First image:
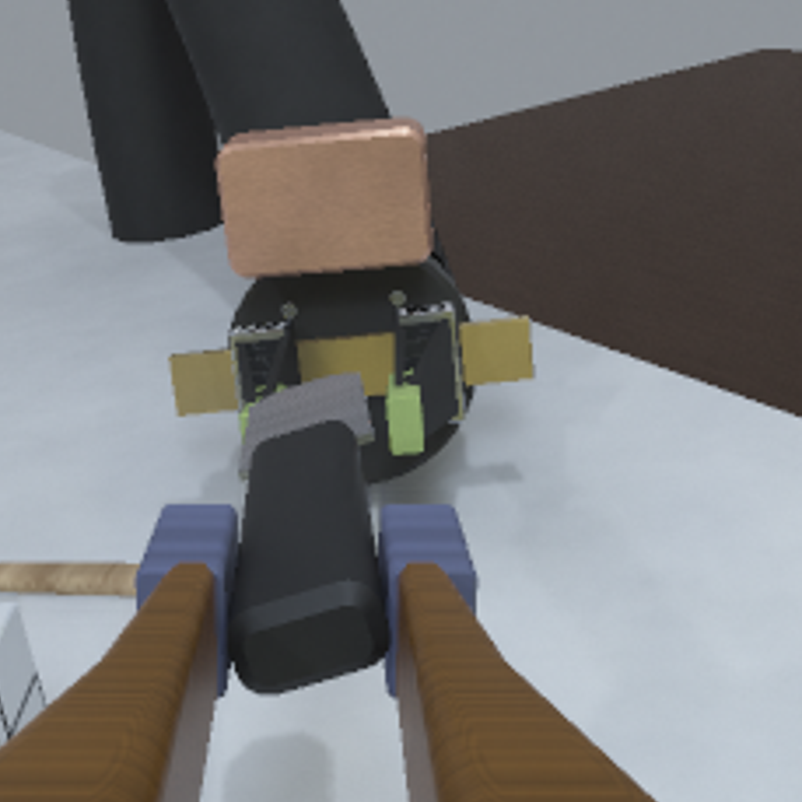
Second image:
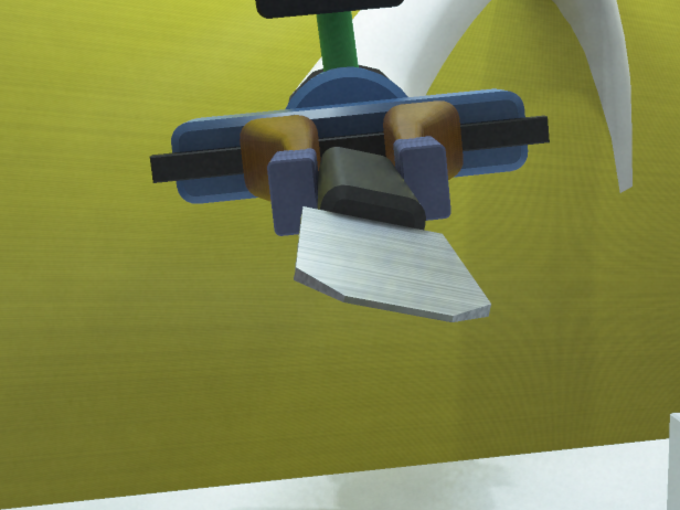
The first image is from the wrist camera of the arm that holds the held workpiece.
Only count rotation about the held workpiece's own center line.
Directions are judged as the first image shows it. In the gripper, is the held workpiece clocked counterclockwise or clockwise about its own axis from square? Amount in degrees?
counterclockwise, 17.5°

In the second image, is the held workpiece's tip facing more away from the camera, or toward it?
toward
